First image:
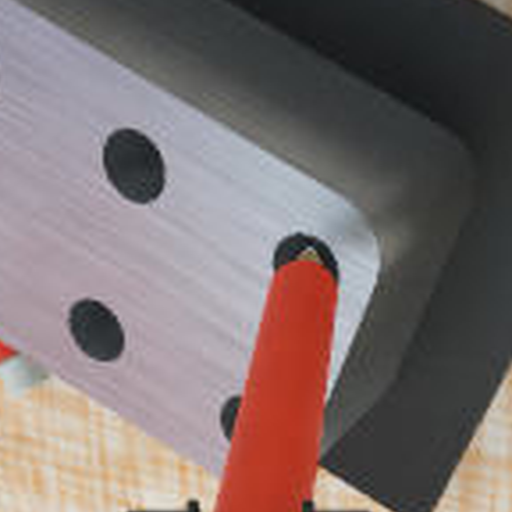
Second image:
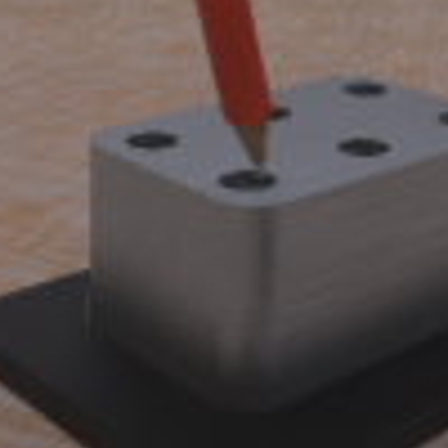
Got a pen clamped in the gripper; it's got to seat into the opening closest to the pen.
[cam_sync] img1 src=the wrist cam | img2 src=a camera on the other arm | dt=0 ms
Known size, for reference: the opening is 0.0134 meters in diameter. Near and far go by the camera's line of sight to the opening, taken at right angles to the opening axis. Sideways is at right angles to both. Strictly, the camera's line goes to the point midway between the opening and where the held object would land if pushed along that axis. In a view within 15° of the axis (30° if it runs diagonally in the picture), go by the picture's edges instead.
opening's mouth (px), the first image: [305, 270]
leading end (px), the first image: [311, 249]
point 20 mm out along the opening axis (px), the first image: [249, 311]
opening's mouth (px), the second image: [247, 180]
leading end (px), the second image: [262, 176]
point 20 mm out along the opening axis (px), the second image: [249, 95]
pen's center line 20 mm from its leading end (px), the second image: [246, 105]
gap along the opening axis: 3 mm
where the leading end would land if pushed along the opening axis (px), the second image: [262, 188]
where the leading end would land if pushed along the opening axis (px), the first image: [318, 244]
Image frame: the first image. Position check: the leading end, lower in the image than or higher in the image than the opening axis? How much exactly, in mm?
higher, 2 mm
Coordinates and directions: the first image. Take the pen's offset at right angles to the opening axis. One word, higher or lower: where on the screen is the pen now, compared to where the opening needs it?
higher
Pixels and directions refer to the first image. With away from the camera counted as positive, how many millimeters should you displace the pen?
5 mm
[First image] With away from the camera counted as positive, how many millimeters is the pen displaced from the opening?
-5 mm
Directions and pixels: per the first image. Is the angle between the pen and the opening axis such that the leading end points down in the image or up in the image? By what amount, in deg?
up, 15°
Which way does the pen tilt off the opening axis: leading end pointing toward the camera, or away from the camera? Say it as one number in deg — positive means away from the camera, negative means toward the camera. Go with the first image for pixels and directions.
18
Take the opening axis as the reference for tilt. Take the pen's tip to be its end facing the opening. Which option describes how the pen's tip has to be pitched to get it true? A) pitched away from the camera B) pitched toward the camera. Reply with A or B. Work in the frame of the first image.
B
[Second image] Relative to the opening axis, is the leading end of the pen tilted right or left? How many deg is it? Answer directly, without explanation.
right, 11°
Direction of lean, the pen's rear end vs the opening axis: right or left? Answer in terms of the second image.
left
